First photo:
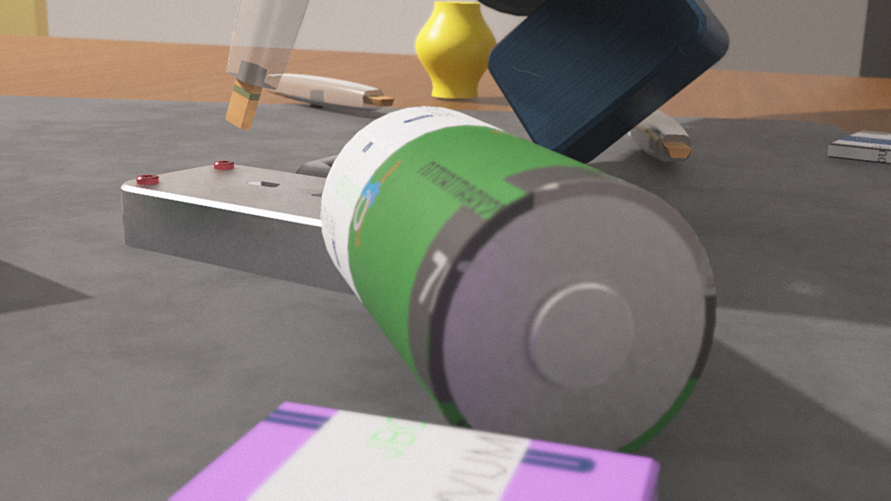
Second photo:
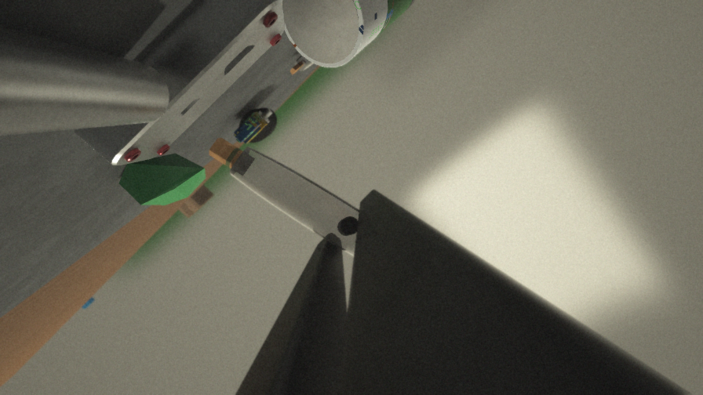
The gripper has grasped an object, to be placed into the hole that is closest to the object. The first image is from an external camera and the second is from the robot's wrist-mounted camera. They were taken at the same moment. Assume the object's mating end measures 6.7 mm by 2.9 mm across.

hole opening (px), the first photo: (265, 184)
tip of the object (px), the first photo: (239, 125)
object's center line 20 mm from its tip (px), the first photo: (266, 25)
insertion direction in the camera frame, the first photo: [-0.03, 0.97, 0.25]
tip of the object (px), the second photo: (214, 145)
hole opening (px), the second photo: (189, 107)
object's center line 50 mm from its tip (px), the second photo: (351, 230)
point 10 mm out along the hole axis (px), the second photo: (215, 132)
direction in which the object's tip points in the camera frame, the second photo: [-0.84, -0.53, -0.08]
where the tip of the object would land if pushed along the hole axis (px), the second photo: (184, 116)
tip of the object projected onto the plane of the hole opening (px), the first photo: (240, 184)
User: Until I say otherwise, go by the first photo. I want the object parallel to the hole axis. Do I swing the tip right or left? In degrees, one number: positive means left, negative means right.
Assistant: -16.4
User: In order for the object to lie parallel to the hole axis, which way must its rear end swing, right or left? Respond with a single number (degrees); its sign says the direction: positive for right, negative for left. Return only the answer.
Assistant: -16.4
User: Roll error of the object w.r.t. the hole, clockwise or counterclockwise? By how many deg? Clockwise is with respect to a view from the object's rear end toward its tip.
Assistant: clockwise, 17.3 deg
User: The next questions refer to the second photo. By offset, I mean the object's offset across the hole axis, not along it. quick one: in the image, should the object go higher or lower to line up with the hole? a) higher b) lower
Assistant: a
